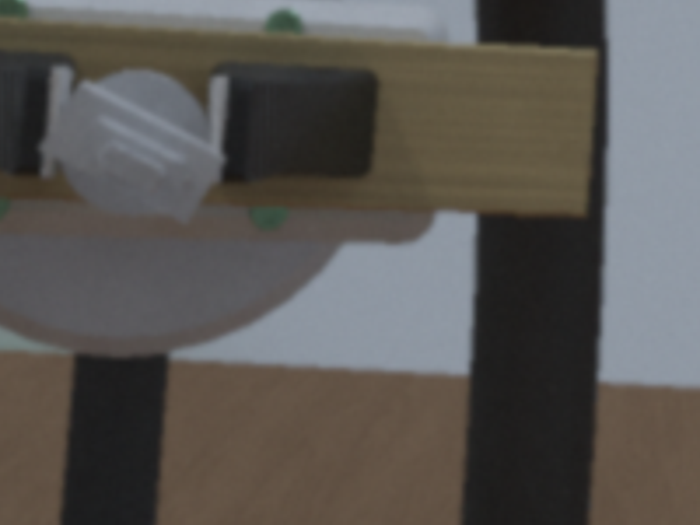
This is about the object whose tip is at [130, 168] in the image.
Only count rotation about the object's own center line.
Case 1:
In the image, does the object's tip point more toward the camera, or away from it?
Toward
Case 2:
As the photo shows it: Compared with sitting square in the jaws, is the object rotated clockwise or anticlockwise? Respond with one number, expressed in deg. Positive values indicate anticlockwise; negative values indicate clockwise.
-26
